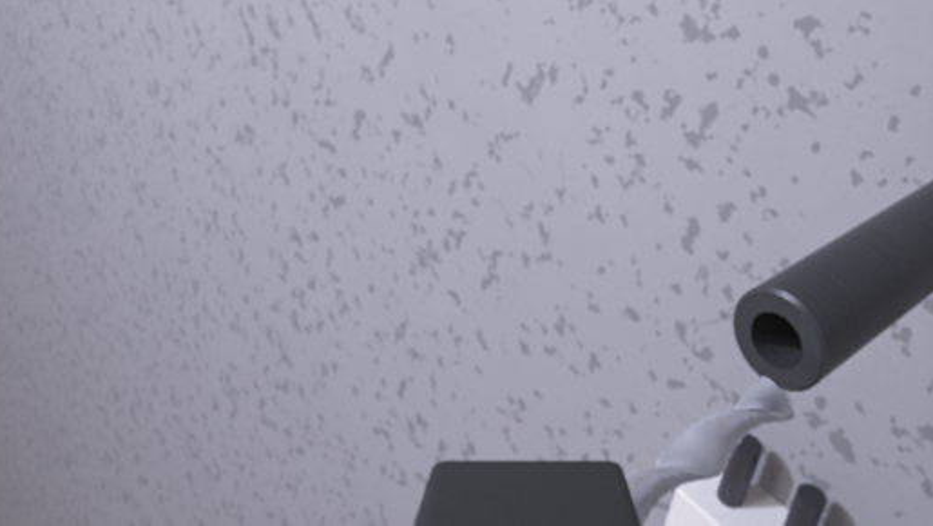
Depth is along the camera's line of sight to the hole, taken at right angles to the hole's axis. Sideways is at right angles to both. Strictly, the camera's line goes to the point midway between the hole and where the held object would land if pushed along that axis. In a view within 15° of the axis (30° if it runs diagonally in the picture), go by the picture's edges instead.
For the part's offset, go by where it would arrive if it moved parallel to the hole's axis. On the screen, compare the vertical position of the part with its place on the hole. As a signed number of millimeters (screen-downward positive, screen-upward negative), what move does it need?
-4.1 mm
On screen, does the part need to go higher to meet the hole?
Yes
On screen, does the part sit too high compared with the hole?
No
